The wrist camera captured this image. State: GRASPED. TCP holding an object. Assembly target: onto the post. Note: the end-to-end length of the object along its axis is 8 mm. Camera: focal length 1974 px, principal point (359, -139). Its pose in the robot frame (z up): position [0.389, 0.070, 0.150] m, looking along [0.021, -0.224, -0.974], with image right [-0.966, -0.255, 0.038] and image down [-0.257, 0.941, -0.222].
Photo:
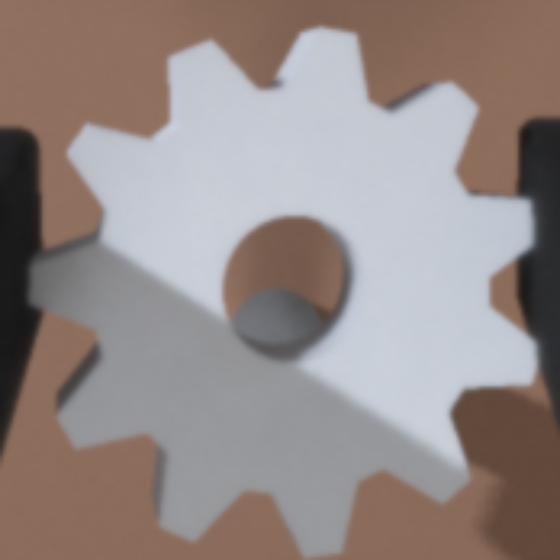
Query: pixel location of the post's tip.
(276, 336)

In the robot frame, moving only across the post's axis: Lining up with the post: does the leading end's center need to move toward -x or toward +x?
-x

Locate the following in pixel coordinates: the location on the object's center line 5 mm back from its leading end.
(287, 283)

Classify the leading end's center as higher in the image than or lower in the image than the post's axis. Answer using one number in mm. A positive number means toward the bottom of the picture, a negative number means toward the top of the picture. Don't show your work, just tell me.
-4

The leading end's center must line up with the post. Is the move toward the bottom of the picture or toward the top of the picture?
down

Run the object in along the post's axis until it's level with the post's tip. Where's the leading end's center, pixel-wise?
(277, 278)

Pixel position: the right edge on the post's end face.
(323, 336)

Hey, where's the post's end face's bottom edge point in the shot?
(275, 385)

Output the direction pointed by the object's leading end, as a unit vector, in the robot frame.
[0.14, -0.07, -0.99]

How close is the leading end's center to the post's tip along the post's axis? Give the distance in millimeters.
Unclear from nearly end-on: probably 7 to 20 mm. A look from the side would settle it.

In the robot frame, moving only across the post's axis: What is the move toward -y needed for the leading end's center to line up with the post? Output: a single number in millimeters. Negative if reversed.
-3

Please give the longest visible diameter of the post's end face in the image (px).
97 px

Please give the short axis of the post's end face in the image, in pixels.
93 px

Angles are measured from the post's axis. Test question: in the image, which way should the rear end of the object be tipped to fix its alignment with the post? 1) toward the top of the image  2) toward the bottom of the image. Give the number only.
1

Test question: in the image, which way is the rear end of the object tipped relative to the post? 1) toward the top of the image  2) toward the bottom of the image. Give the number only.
2

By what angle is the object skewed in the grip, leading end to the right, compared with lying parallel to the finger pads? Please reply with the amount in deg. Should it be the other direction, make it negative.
-6

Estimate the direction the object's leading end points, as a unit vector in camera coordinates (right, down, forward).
[-0.15, 0.12, 0.98]

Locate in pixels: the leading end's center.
(276, 274)

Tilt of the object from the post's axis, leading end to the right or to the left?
left

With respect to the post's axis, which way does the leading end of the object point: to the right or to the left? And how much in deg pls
left, 7°

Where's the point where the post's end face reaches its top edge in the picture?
(276, 288)
